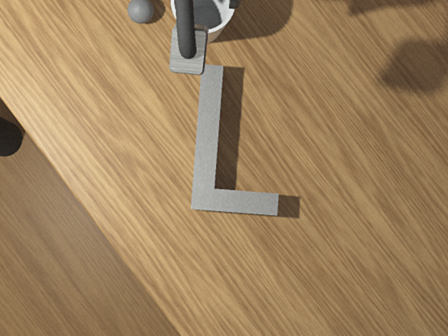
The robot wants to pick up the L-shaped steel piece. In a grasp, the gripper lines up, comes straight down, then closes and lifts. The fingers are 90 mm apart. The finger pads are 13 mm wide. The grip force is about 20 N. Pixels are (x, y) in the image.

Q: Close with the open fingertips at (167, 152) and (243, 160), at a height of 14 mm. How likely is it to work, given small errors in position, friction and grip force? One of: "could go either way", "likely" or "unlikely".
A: could go either way
